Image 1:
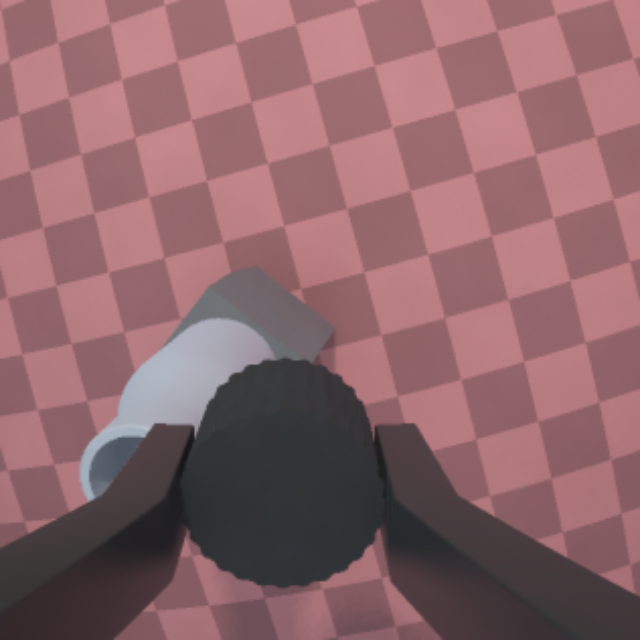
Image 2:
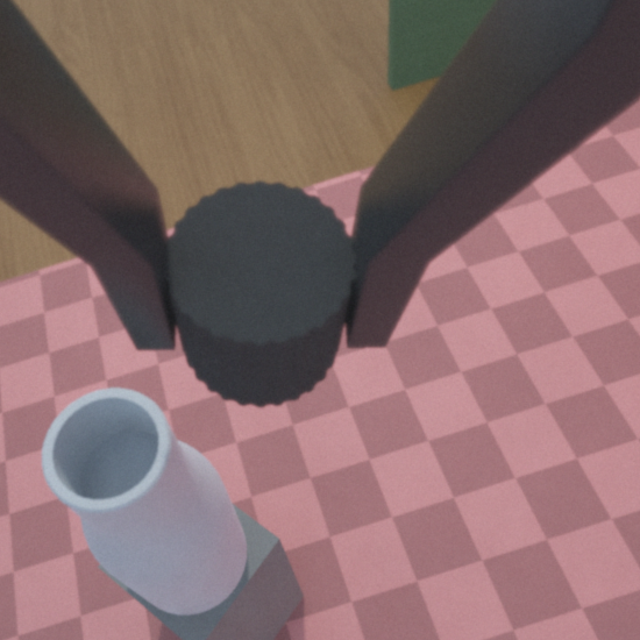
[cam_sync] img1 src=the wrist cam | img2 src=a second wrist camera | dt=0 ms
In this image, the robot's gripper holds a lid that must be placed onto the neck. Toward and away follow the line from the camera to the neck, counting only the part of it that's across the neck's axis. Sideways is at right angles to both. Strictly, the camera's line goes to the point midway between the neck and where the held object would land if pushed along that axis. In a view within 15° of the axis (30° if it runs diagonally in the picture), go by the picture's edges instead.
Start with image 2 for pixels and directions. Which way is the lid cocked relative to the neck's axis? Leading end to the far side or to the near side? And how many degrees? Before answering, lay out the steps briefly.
Leading end at [260, 333]
20 mm back along its center line: [260, 280]
If it were straight, that would be at [250, 274]
The difference has a component of 8.1 px to the near side
At about 4.92 px/mm, that's 8.1 / 4.92 = 1.6 mm
Its tail end leans asin(1.6 / 20) = 5° that way, so its leading end points to the far side
=> far side, 5°
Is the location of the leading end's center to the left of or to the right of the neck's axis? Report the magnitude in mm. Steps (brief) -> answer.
Leading end at [260, 333], neck at [105, 446]
Gap along the axis ≈ 13.2 mm
Pushed straight on, it lands at [265, 364]
Its miss has a component of 179.6 px right
Scale that way ≈ 4.84 px/mm
Offset = 179.6 / 4.84 = 37.1 mm
=> right, 37.1 mm
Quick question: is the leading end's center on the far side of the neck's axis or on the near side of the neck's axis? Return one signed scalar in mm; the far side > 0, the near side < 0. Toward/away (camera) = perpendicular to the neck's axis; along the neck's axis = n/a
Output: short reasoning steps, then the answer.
Image 2: leading end at [260, 333], neck at [105, 446]
Image 1: leading end at [285, 437], neck at [137, 483]
Let g be the gap along the axis, d the offset away from image 2's camera, and s the offset to the right in image 2
s ≈ 37.1 mm
In image 2 it looks -1.0 mm out along the axis: 0.45 g + 0.86 d - 0.25 s = -1.0
In image 1 it looks -22.9 mm out along the axis: 0.48 g - 0.44 d - 0.76 s = -22.9
Solving: g = 13.4 mm, d = 2.6 mm
=> 2.6
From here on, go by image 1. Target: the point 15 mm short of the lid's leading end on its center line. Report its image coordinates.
[283, 471]
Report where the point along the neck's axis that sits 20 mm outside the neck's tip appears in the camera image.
[107, 522]
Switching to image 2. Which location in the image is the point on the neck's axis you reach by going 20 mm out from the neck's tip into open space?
[74, 406]
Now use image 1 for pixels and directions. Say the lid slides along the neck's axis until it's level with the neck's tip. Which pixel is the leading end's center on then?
[292, 415]
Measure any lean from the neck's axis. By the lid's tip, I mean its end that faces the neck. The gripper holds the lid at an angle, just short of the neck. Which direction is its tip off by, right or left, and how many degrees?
Left, 5 degrees
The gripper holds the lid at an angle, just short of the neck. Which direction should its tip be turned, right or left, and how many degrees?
Right, 5 degrees
